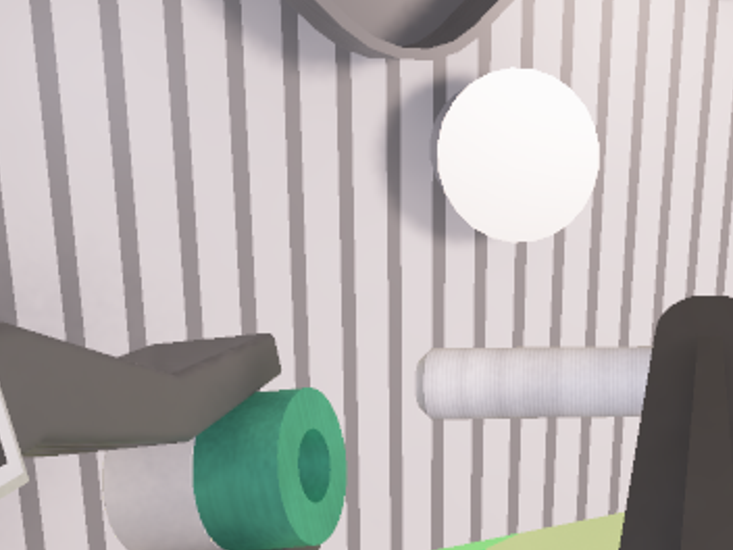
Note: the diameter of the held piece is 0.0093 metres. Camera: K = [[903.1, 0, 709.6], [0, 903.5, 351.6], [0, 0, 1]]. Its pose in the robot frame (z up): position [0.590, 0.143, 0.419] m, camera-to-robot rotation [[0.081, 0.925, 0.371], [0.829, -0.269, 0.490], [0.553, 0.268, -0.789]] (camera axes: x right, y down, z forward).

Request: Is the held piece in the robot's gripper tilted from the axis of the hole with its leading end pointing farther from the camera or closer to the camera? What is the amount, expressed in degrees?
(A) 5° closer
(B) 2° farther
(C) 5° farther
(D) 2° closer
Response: A

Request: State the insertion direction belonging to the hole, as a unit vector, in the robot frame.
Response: [0.00, -0.85, -0.52]

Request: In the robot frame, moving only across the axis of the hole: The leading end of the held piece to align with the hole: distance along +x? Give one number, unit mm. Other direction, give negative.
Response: +16.4

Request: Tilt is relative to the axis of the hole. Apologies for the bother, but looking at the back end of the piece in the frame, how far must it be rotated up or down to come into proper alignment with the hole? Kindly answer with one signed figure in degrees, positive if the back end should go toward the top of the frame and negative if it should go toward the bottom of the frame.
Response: +4°

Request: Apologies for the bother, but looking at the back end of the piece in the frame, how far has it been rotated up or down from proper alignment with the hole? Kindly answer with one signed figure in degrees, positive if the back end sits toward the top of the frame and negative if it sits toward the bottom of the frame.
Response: -4°

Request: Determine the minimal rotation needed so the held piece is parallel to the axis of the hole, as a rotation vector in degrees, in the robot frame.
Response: [2, -3, 5]

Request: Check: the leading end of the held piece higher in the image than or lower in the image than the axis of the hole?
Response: Higher

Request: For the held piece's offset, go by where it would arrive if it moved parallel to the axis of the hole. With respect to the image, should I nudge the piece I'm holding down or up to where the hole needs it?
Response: down

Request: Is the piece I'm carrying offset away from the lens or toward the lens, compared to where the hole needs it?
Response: It's offset toward the lens.

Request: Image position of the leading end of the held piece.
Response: (421, 383)

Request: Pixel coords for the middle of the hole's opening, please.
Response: (314, 465)

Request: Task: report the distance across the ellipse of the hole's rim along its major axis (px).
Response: 74 px

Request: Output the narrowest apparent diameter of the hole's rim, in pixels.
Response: 32 px

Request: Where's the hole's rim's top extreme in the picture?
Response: (312, 428)

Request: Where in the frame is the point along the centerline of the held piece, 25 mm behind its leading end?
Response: (614, 381)

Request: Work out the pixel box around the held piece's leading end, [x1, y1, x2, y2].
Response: [415, 359, 426, 408]

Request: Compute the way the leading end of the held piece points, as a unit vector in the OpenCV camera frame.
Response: [-1.00, 0.01, -0.08]

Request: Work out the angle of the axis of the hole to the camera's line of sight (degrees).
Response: 66°

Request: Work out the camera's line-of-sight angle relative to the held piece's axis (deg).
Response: 77°

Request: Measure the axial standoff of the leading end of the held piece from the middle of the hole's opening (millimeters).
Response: 22.2 mm

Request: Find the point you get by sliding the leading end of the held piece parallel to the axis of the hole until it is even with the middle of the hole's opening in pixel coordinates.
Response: (249, 399)

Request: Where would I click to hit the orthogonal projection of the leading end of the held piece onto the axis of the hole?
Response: (463, 451)
